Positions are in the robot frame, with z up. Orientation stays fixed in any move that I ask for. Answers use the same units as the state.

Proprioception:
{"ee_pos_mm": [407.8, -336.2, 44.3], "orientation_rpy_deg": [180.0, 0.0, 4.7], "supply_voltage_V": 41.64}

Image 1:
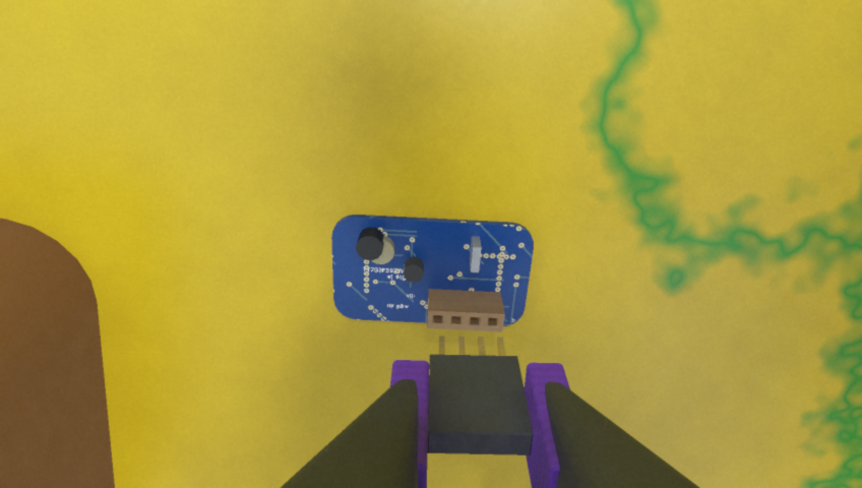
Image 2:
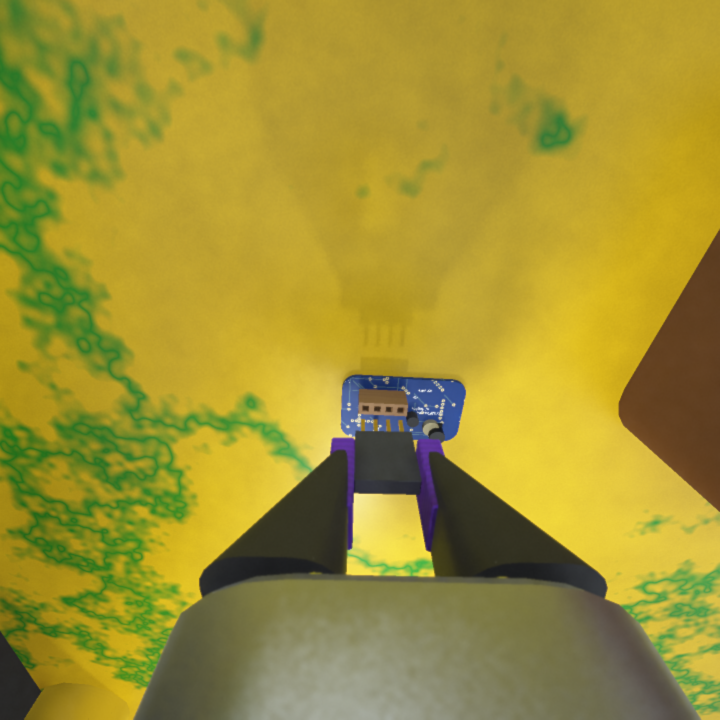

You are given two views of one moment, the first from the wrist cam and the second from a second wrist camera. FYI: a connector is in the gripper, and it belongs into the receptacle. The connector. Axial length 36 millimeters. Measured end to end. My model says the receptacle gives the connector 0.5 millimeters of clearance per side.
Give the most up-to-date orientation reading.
[180.0, 0.0, 4.7]

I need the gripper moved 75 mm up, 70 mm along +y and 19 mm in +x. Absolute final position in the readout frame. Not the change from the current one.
[426.8, -266.2, 119.3]

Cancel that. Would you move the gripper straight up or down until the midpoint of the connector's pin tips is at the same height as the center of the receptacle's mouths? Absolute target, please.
[407.8, -336.2, 36.0]
